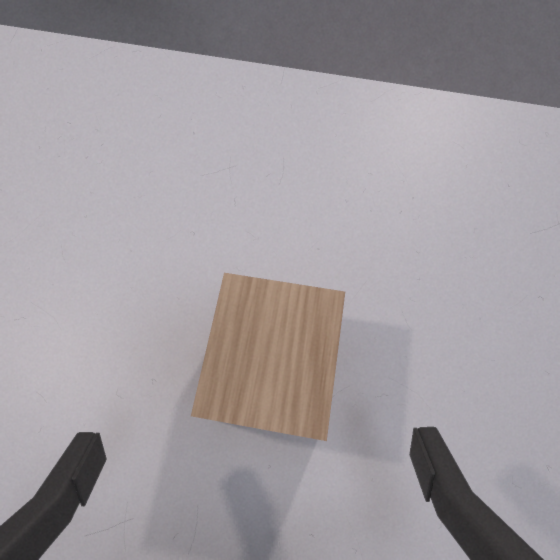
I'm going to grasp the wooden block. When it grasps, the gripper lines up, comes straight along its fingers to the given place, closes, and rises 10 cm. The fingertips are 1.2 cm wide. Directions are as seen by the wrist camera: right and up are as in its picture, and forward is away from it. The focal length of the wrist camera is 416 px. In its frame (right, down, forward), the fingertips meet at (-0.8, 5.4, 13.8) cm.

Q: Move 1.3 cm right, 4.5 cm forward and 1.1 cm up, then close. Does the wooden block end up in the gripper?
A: Yes.

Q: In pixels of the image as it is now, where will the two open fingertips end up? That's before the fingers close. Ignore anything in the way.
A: (176, 379) and (408, 375)

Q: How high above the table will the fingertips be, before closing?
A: 2.2 cm

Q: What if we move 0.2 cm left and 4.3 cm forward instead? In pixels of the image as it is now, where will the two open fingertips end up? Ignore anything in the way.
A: (140, 406) and (375, 402)

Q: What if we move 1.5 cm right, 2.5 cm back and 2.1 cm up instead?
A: (120, 407) and (497, 401)
